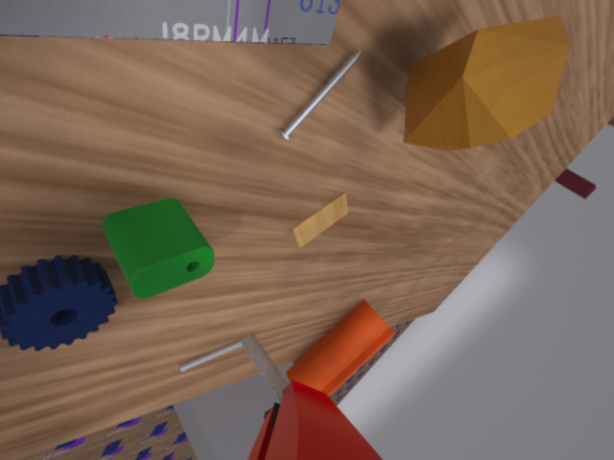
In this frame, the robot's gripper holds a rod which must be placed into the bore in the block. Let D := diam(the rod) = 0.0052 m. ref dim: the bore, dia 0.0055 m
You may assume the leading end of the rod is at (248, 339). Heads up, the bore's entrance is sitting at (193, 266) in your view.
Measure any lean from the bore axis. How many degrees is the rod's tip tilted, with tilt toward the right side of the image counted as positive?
-2°
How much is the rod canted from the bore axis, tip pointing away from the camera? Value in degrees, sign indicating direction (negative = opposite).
+2
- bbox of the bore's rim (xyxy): [186, 261, 199, 271]
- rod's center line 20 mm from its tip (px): (281, 388)
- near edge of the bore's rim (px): (190, 262)
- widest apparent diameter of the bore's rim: 15 px
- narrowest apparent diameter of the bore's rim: 8 px
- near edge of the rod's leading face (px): (246, 336)
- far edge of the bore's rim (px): (195, 269)
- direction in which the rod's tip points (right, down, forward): [-0.61, -0.60, 0.53]
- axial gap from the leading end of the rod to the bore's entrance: 37.9 mm
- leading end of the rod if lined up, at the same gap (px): (241, 342)
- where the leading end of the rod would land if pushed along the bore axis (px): (199, 264)
